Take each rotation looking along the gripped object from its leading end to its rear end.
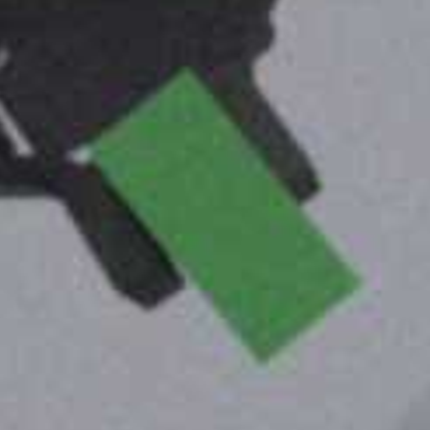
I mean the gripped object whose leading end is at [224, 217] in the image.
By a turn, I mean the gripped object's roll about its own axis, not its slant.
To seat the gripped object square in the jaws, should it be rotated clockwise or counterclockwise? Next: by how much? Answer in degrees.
Clockwise, 4 deg
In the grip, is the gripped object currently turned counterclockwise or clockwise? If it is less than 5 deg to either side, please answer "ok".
ok
